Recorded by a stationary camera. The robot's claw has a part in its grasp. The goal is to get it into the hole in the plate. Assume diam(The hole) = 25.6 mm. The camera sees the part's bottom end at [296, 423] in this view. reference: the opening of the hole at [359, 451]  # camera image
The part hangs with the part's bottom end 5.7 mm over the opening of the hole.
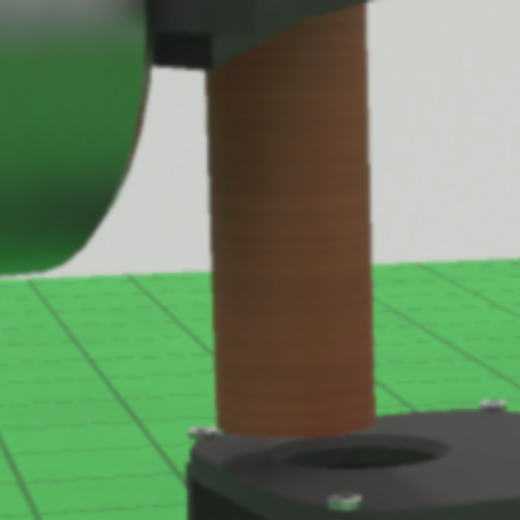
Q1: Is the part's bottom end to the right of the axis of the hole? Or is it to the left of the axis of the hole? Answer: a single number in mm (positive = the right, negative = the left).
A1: -10
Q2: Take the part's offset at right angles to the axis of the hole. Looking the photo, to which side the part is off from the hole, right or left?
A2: Left
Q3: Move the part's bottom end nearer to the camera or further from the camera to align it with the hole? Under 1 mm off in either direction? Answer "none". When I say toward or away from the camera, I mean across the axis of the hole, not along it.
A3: further
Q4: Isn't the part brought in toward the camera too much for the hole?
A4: Yes
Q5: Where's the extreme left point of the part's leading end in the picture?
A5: [215, 425]
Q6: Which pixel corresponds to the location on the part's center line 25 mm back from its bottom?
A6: [291, 263]
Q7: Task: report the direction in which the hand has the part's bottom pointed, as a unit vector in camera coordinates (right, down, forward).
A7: [0.00, 0.98, 0.17]
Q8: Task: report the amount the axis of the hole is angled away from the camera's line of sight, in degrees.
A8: 79.1
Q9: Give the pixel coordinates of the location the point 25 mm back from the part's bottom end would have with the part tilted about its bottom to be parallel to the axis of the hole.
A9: [291, 263]
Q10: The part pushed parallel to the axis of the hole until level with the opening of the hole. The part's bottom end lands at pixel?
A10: [297, 460]
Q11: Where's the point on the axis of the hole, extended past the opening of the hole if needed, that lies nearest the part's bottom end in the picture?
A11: [358, 415]
